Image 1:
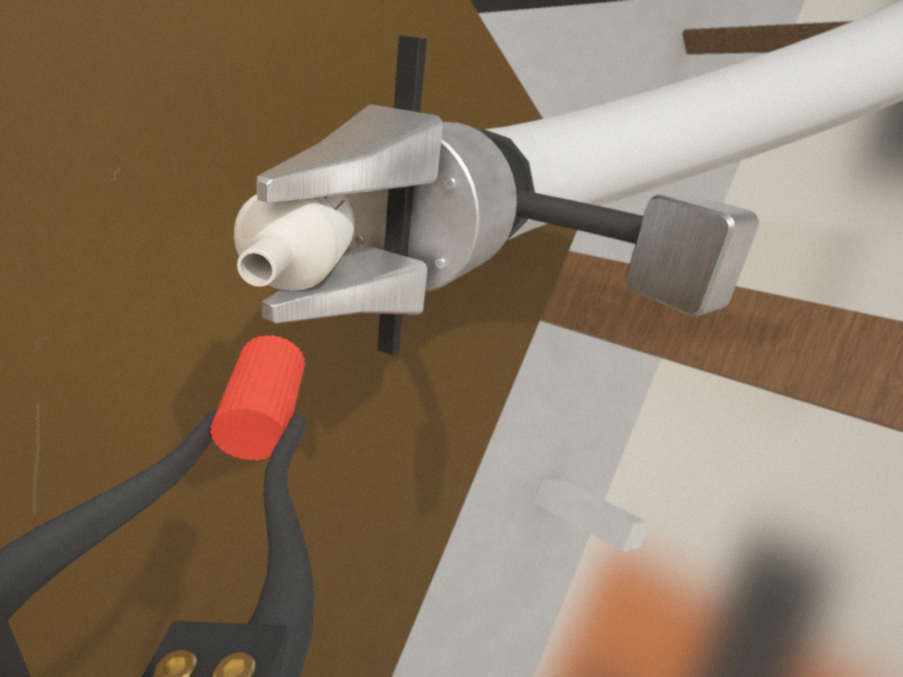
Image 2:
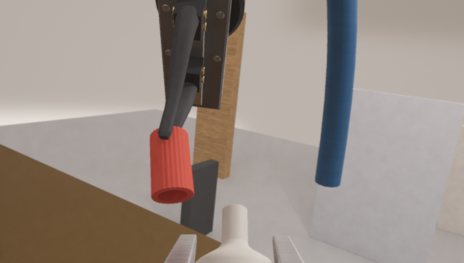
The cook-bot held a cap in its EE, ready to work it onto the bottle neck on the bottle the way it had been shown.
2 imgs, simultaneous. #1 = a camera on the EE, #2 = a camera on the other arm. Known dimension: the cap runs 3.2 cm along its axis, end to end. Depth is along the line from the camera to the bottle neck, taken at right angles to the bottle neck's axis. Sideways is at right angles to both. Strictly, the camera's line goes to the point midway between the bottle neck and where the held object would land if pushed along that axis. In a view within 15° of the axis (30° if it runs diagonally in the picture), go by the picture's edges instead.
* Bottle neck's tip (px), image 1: (256, 268)
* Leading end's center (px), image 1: (273, 360)
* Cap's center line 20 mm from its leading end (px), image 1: (258, 405)
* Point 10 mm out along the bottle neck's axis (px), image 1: (243, 280)
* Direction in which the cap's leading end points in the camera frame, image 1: [-0.06, -0.59, 0.80]
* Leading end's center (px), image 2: (172, 195)
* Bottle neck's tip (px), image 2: (234, 209)
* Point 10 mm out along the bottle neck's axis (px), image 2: (234, 190)
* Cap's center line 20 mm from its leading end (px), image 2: (170, 156)
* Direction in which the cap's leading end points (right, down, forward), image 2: [0.15, 0.84, -0.53]
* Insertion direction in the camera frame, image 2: [-0.01, 0.78, -0.63]
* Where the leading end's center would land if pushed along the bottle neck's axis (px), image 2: (171, 203)
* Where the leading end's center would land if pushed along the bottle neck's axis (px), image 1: (277, 354)

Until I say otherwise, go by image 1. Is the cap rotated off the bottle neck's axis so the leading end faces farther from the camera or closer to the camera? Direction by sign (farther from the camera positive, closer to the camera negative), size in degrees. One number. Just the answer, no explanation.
-3

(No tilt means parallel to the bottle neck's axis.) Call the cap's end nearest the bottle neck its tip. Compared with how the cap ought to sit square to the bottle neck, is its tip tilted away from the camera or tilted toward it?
Toward it

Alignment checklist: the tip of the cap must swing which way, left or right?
right

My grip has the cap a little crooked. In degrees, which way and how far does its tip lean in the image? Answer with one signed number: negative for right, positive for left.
11°

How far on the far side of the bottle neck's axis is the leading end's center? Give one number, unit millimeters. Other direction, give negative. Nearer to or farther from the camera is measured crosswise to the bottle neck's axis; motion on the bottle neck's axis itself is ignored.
+19

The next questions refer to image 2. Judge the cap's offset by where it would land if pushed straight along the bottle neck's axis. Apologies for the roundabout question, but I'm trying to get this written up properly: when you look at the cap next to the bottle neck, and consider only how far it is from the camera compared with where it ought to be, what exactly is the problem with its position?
It's too close to the camera
